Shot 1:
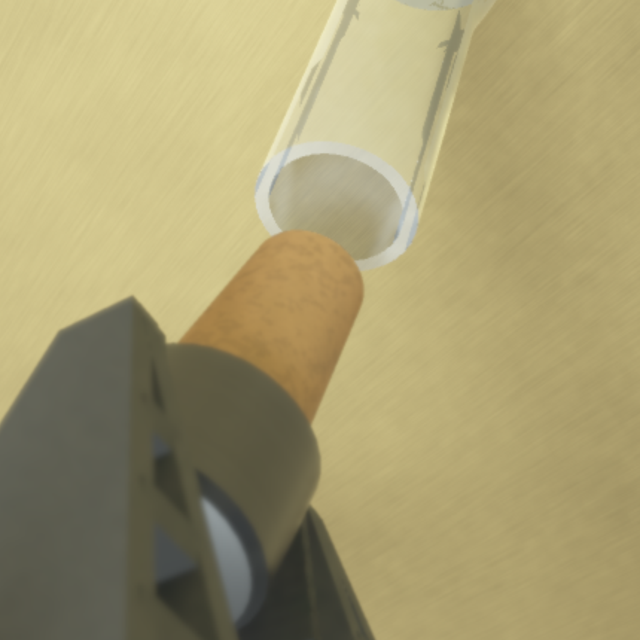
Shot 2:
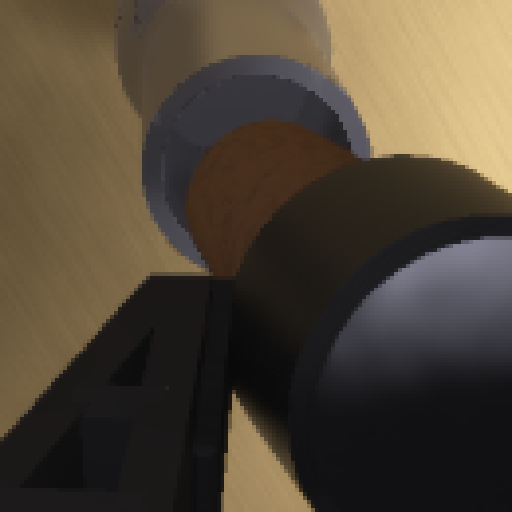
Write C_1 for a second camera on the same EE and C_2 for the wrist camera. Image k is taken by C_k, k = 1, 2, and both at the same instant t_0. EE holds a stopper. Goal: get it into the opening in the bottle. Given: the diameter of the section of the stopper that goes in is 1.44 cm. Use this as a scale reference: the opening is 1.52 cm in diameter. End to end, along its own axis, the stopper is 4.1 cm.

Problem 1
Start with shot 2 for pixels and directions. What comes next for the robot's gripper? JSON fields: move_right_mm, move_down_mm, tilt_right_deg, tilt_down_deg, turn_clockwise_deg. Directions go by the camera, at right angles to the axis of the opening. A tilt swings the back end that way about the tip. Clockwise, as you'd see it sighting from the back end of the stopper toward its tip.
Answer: {"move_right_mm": 0.0, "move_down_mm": 0.2, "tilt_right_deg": -12, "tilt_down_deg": -1, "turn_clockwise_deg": 0}
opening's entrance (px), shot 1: [334, 209]
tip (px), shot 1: [306, 282]
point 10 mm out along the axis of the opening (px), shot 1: [313, 268]
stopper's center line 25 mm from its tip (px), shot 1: [217, 426]
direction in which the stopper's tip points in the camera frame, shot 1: [0.39, -0.50, 0.77]
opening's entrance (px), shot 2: [257, 169]
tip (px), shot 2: [268, 203]
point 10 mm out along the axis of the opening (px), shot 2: [266, 199]
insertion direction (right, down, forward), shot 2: [-0.09, -0.25, 0.96]
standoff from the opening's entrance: 12 mm
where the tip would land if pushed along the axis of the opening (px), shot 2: [257, 166]
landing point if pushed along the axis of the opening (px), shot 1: [333, 209]

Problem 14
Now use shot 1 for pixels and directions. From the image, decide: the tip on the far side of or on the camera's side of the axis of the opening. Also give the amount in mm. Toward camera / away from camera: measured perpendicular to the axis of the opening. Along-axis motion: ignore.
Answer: 0 mm
